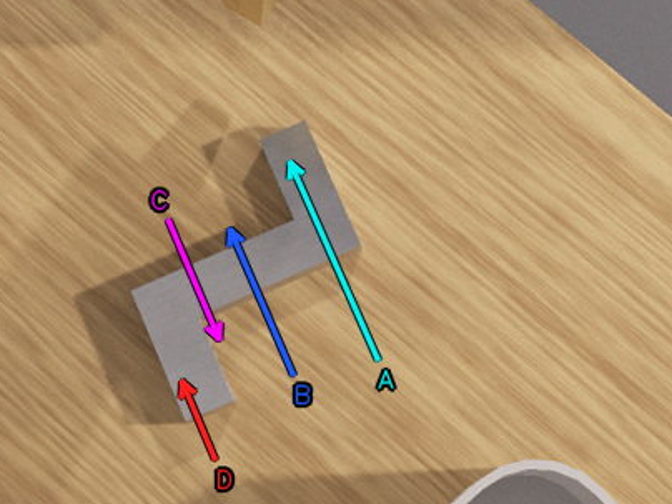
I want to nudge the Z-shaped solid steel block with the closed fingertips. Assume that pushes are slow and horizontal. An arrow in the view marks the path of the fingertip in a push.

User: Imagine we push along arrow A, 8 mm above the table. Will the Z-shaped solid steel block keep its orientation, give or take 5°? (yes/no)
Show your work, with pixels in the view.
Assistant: The push goes from [377, 359] to [290, 162].
In the view, it goes mostly up.
The center of mass is at [248, 270].
The push's line passes right of the center of mass.
Pushing up, right of the center of mass, turns it counterclockwise.
Answer: no
